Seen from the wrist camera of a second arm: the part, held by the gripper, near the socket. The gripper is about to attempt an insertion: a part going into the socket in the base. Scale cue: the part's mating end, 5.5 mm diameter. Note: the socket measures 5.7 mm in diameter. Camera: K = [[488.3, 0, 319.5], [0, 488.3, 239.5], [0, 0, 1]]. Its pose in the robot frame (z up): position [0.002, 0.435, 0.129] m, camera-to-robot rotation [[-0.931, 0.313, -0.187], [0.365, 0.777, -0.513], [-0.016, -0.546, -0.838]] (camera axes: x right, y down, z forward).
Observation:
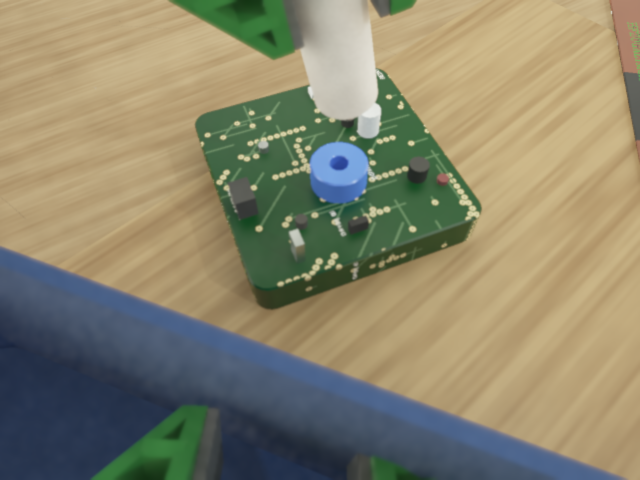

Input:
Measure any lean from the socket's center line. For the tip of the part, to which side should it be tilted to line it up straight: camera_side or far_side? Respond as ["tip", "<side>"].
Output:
["tip", "camera_side"]
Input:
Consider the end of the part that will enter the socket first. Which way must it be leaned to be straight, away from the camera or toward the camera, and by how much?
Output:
Toward the camera, 6°
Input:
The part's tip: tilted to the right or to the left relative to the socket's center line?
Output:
right
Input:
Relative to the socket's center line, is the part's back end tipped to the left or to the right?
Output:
left
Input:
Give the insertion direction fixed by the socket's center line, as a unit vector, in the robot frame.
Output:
[0.00, 0.00, -1.00]
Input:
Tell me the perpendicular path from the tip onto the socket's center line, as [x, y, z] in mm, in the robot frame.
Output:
[-0.2, -6.3, 0.0]
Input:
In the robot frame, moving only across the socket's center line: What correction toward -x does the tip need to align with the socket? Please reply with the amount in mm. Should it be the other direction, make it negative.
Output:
0.2
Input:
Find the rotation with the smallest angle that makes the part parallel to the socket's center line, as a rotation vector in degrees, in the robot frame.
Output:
[2, -11, 0]
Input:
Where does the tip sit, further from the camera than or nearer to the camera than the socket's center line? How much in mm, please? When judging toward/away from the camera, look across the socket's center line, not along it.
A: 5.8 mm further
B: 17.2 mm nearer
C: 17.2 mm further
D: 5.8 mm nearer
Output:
D
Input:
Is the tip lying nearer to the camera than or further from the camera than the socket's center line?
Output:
nearer
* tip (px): x=349, y=115
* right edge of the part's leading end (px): x=355, y=114
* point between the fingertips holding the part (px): x=329, y=8
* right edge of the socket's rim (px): x=348, y=162
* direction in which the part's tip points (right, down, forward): [0.18, 0.45, 0.88]
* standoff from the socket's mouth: 23.8 mm
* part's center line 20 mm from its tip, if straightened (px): x=352, y=43
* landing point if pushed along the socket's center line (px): x=346, y=178
